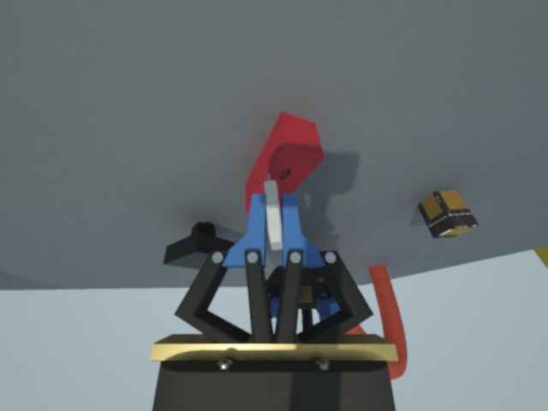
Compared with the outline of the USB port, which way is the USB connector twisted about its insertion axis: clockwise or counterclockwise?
It's twisted counterclockwise.
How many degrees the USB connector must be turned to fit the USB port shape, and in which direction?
27° clockwise
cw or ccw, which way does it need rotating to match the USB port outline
cw
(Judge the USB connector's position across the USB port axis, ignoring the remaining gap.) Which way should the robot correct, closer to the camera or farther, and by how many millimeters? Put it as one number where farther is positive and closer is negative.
+2.5 mm
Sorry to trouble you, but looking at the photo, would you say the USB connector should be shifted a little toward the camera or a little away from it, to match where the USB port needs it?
away
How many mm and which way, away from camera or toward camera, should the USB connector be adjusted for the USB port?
2.5 mm away from the camera.
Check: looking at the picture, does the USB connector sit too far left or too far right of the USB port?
Too far left
